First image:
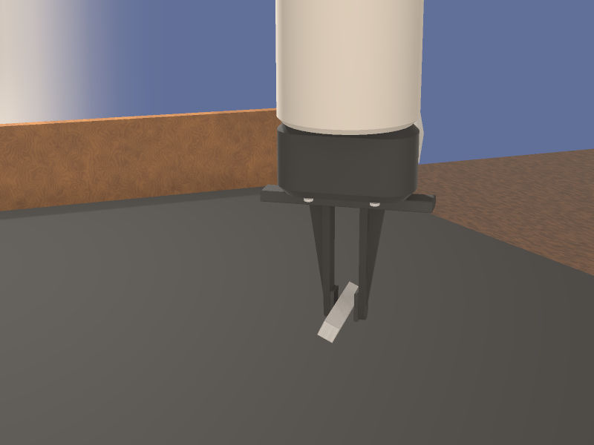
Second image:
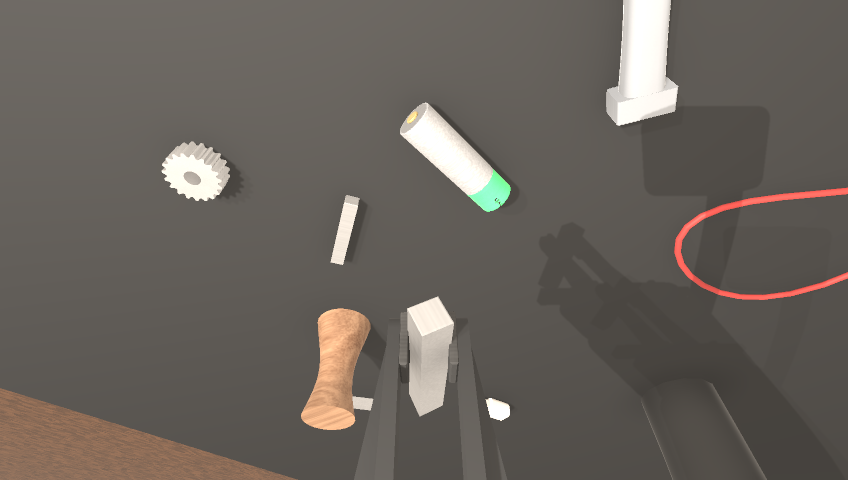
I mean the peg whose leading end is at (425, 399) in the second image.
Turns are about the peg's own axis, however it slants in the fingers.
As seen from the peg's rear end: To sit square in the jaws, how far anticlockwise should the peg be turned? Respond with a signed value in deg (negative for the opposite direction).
-25.4

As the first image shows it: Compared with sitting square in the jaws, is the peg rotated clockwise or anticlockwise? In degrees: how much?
25.4° clockwise

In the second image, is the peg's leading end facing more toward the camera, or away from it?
away

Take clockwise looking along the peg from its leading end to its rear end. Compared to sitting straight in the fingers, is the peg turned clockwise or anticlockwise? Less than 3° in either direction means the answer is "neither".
clockwise
